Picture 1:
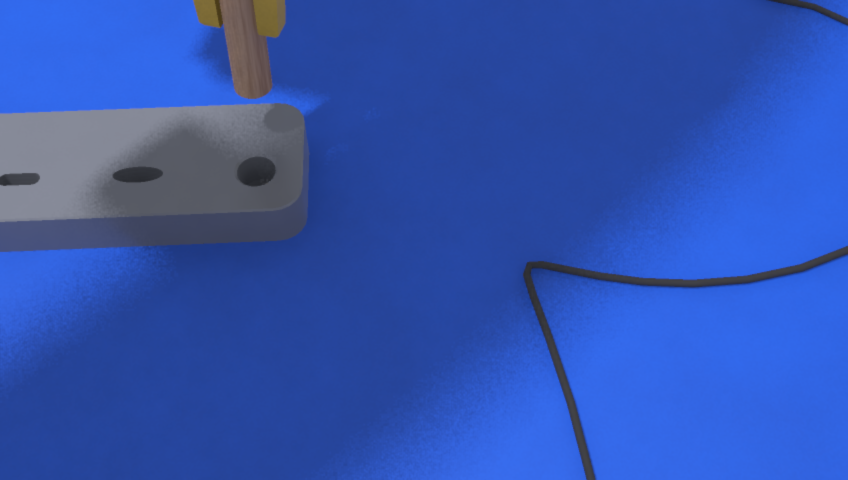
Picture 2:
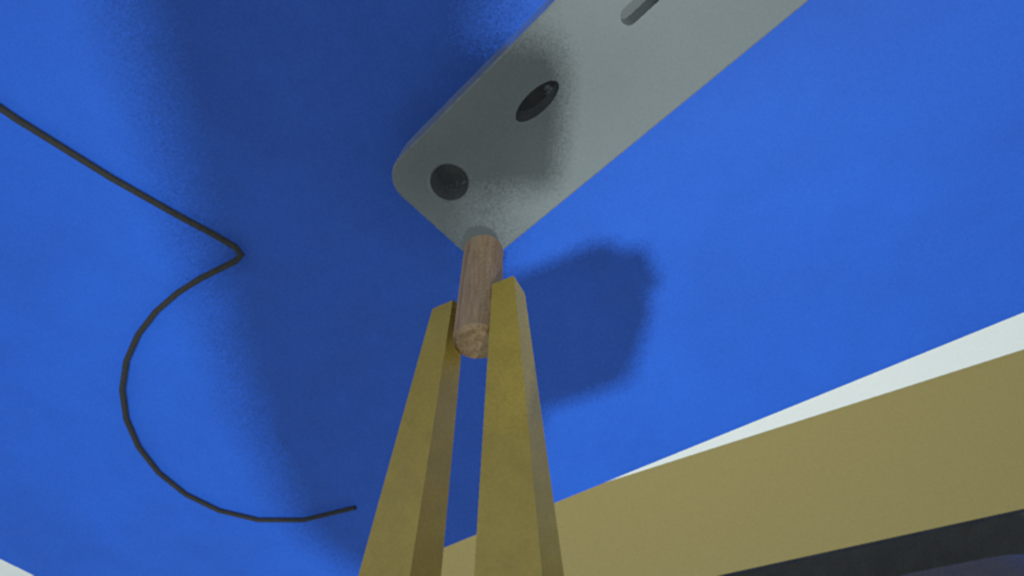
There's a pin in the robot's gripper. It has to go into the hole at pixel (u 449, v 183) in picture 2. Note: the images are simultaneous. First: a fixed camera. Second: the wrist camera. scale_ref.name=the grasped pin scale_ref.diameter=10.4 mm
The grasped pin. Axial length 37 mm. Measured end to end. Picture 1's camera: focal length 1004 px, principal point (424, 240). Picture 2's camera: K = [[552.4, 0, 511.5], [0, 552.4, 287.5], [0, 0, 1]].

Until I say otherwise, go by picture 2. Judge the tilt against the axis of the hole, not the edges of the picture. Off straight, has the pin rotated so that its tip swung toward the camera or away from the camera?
Toward the camera

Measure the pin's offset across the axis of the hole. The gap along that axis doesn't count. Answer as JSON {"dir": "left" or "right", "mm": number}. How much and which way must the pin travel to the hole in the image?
{"dir": "left", "mm": 13}

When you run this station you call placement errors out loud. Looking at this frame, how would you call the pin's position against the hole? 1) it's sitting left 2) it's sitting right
2

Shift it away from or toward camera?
Toward

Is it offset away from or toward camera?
Away

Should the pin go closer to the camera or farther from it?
Closer

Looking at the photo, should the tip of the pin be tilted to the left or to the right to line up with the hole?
To the right.

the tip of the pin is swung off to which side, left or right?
left

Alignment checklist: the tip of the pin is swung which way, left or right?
left
